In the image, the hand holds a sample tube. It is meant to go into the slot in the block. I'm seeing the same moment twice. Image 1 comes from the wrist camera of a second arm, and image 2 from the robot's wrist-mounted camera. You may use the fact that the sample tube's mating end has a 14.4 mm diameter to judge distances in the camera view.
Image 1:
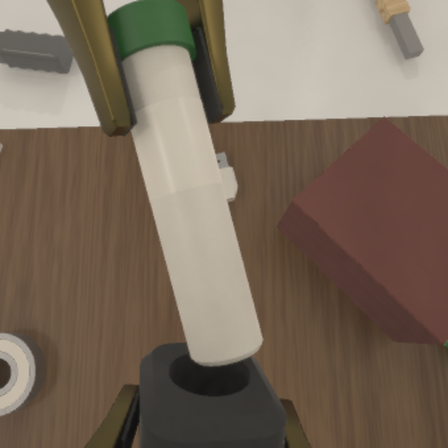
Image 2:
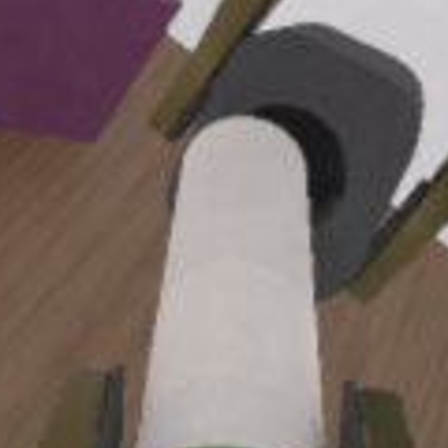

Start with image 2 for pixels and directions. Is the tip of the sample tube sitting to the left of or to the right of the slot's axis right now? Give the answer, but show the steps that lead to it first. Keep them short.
Leading end at (243, 170), slot at (280, 170)
Gap along the axis ≈ 3.3 mm
Pushed straight in, it lands at (248, 165)
Its miss has a component of 32.5 px left
Scale that way ≈ 8.23 px/mm
Offset = 32.5 / 8.23 = 3.9 mm
Answer: left
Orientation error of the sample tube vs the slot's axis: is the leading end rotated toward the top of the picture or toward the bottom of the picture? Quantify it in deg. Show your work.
Leading end at (243, 170)
30 mm back along its center line: (236, 318)
If it were straight, that would be at (186, 220)
The difference has a component of 100.2 px toward the bottom of the picture
At about 10.96 px/mm, that's 100.2 / 10.96 = 9.1 mm
Its back end leans asin(9.1 / 30) = 18° that way, so its leading end points toward the top of the picture
Answer: up, 18°
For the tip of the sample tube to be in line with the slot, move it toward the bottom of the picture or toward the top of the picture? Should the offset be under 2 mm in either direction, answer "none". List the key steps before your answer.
Leading end at (243, 170), slot at (280, 170)
Gap along the axis ≈ 3.3 mm
Pushed straight in, it lands at (248, 165)
Its miss has a component of 3.1 px toward the top of the picture
Scale that way ≈ 8.35 px/mm
Offset = 3.1 / 8.35 = 0.4 mm
Answer: none
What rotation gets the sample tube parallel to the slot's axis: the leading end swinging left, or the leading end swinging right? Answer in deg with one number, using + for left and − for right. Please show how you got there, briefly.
Leading end at (243, 170)
30 mm back along its center line: (236, 318)
If it were straight, that would be at (186, 220)
The difference has a component of 45.6 px right
At about 10.68 px/mm, that's 45.6 / 10.68 = 4.3 mm
Its back end leans asin(4.3 / 30) = 8° that way, so its leading end points left
Answer: -8
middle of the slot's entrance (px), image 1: (209, 371)
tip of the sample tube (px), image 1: (227, 351)
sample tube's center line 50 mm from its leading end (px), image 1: (162, 102)
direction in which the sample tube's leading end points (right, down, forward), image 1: [0.25, 0.97, 0.02]
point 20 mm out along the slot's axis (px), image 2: (253, 200)
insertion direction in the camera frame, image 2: [0.22, 0.03, 0.97]
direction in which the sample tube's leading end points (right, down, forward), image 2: [0.07, -0.28, 0.96]
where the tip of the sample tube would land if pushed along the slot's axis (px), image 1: (226, 367)
